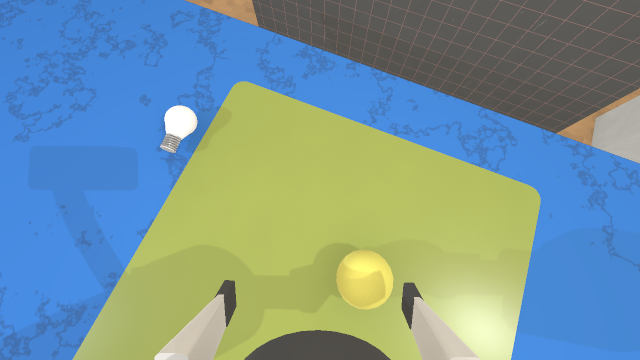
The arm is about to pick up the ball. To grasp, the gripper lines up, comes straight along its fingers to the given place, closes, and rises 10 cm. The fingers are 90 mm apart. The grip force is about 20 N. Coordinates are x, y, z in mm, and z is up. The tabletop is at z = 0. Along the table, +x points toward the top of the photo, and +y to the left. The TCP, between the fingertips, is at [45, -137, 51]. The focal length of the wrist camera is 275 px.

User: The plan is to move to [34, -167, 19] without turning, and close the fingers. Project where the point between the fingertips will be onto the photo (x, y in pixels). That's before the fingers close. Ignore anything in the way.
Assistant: [366, 307]

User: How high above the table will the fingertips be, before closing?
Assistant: 19 mm

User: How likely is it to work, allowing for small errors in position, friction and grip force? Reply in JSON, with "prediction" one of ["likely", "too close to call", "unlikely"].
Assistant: {"prediction": "unlikely"}

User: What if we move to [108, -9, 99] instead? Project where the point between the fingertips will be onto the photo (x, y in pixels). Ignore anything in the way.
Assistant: [28, 152]

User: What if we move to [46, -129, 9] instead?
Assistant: [308, 285]
